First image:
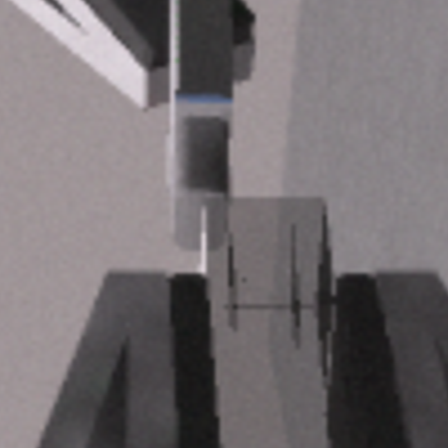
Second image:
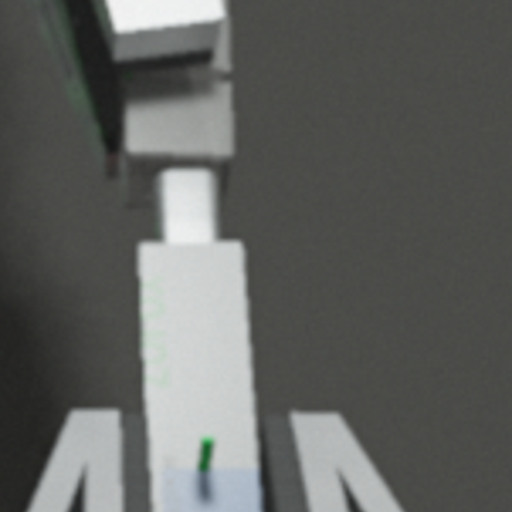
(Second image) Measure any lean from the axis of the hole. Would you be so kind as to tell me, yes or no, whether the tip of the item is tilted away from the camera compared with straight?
No
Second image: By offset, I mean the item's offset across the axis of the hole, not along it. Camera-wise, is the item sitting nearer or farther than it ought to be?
nearer
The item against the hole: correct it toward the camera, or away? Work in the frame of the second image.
away
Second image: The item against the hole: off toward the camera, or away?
toward the camera
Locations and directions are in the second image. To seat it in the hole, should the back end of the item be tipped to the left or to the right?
left
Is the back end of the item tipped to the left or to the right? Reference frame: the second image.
right
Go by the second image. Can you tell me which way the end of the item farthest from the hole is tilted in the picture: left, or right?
Right
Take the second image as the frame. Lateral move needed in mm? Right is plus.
-0.8 mm
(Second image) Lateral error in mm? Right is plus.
0.8 mm
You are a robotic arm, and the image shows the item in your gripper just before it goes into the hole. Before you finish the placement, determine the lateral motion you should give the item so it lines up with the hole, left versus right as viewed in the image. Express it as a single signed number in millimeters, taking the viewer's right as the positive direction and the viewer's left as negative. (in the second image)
-0.8 mm
